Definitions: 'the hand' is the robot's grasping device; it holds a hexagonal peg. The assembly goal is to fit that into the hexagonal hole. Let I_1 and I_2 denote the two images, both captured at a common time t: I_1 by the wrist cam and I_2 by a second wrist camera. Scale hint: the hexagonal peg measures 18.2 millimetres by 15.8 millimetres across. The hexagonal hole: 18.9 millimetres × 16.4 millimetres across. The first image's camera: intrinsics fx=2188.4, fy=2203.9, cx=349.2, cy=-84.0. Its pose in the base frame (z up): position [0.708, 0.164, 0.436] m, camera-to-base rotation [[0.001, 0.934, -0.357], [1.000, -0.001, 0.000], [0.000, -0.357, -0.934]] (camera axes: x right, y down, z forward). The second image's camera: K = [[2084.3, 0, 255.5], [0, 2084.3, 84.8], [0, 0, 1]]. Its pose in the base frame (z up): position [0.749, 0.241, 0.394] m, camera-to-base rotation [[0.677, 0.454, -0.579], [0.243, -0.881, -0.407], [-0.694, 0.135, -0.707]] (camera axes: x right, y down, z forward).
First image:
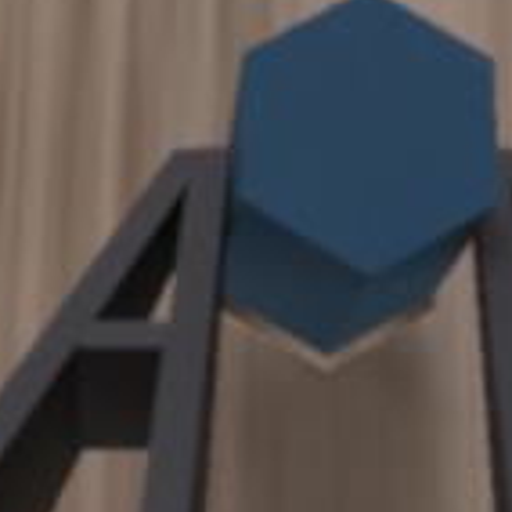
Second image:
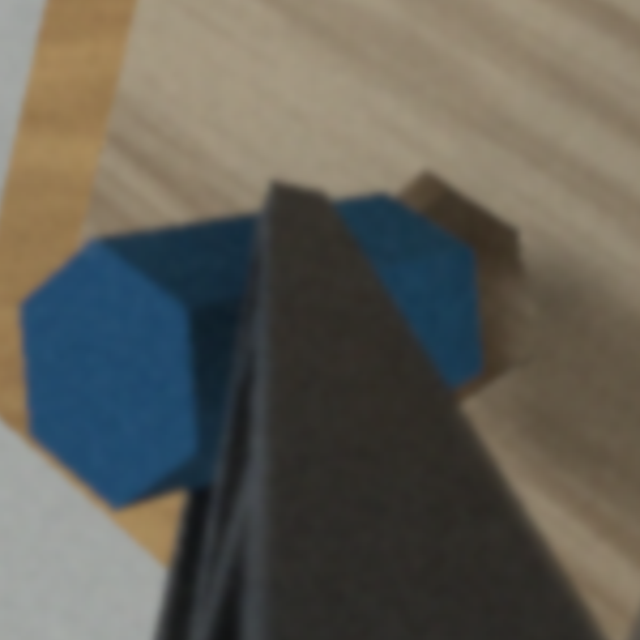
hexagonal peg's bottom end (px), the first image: (327, 233)
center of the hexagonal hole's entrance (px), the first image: (327, 248)
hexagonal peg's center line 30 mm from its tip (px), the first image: (367, 133)
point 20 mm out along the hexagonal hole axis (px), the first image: (325, 185)
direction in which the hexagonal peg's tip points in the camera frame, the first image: [-0.09, 0.34, 0.94]
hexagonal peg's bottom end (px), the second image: (394, 308)
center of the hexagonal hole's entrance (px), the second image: (441, 291)
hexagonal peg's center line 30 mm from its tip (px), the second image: (120, 371)
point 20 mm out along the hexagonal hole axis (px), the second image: (267, 347)
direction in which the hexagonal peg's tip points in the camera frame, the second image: [0.66, -0.06, 0.75]
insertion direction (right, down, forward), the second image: [0.69, -0.13, 0.71]
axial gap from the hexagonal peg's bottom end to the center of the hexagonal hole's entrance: 6 mm
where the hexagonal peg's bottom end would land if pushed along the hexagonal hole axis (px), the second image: (443, 292)
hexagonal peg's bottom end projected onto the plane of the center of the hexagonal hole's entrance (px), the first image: (328, 251)
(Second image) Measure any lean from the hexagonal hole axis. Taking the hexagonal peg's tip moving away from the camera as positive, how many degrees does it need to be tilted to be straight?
-4°
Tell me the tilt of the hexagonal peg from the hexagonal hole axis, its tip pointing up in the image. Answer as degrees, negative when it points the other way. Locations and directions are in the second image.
-3
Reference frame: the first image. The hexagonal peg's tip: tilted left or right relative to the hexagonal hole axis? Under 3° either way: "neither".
left
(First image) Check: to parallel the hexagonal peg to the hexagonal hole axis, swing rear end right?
no
